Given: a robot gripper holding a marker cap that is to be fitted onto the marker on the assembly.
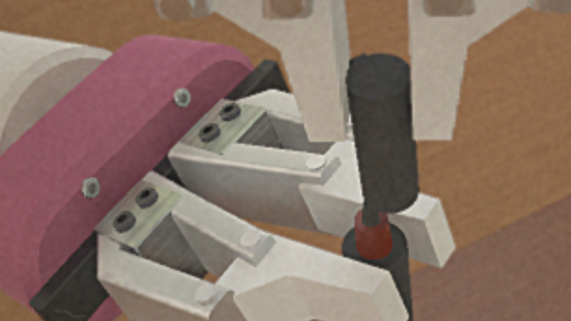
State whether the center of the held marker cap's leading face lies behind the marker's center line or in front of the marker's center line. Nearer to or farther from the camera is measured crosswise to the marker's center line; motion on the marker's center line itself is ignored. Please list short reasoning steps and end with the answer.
Leading end at [390, 191], marker at [368, 201]
Gap along the axis ≈ 0.8 mm
Pushed straight on, it lands at [391, 194]
Its miss has a component of 4.7 px away from the viewer
Scale that way ≈ 4.23 px/mm
Offset = 4.7 / 4.23 = 1.1 mm
So: behind

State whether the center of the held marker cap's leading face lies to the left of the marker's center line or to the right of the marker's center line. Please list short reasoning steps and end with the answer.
Leading end at [390, 191], marker at [368, 201]
Gap along the axis ≈ 0.8 mm
Pushed straight on, it lands at [391, 194]
Its miss has a component of 22.9 px to the right
Scale that way ≈ 5.42 px/mm
Offset = 22.9 / 5.42 = 4.2 mm
So: right

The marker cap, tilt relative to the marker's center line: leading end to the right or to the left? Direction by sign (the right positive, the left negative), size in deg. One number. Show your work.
Leading end at [390, 191]
20 mm back along its center line: [382, 116]
If it were straight, that would be at [384, 115]
The difference has a component of 2.0 px to the left
At about 6.06 px/mm, that's 2.0 / 6.06 = 0.3 mm
Its back end leans asin(0.3 / 20) = 1° that way, so its leading end points to the right
So: 1
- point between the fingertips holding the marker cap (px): [381, 107]
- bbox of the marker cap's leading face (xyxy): [362, 169, 419, 214]
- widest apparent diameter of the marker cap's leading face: 57 px
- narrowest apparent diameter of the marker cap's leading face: 45 px
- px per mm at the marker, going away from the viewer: 4.3
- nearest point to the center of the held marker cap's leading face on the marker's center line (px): [368, 198]
